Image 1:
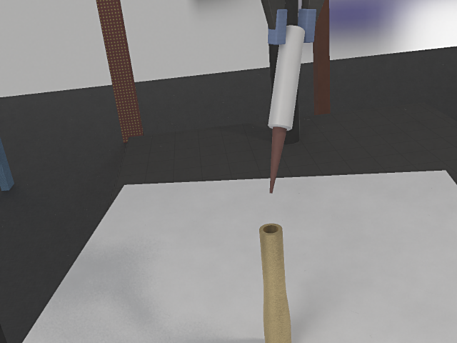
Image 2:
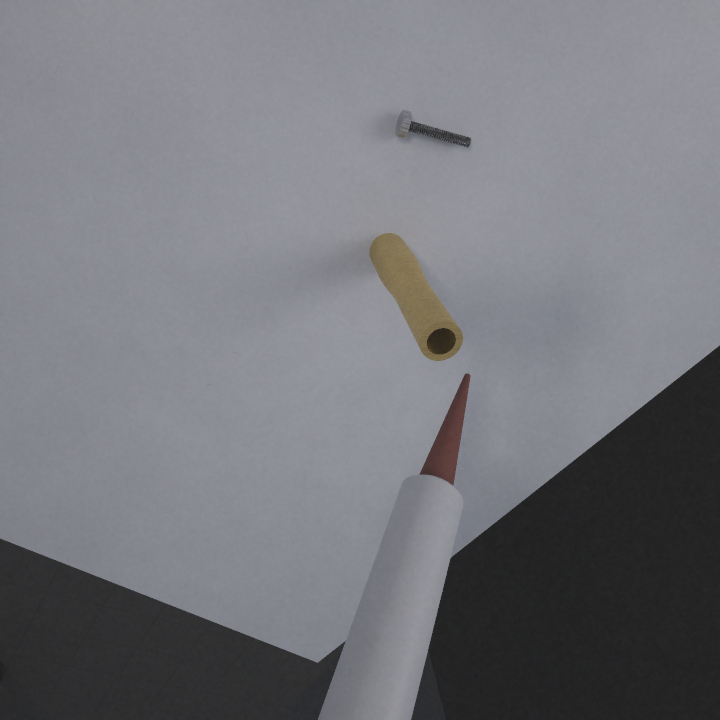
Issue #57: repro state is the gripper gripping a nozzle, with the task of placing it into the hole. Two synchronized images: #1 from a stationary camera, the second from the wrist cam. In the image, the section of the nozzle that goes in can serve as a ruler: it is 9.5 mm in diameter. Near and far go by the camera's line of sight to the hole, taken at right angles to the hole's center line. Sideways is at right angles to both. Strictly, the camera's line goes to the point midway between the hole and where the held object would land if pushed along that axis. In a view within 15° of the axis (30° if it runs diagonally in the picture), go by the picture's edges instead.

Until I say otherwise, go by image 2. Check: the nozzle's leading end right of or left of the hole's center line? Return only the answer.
right

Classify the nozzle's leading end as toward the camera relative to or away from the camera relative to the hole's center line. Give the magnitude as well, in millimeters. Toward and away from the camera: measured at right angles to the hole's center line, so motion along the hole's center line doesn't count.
toward, 2.3 mm

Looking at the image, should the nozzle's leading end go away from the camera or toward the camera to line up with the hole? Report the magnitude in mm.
away, 2.3 mm

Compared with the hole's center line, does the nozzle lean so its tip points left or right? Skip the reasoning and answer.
right
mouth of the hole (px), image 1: (270, 229)
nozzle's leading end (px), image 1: (270, 193)
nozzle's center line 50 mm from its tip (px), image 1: (281, 118)
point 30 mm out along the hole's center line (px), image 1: (268, 189)
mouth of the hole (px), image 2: (441, 341)
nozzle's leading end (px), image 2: (467, 375)
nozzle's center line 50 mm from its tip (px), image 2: (425, 515)
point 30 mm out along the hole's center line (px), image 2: (467, 385)
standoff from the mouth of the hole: 28.5 mm
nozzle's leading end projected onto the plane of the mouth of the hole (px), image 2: (442, 334)
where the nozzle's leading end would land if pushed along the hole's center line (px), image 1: (273, 230)

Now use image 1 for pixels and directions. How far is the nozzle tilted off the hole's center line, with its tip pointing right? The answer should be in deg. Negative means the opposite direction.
-12

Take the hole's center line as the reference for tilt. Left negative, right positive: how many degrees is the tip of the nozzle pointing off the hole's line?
-12°
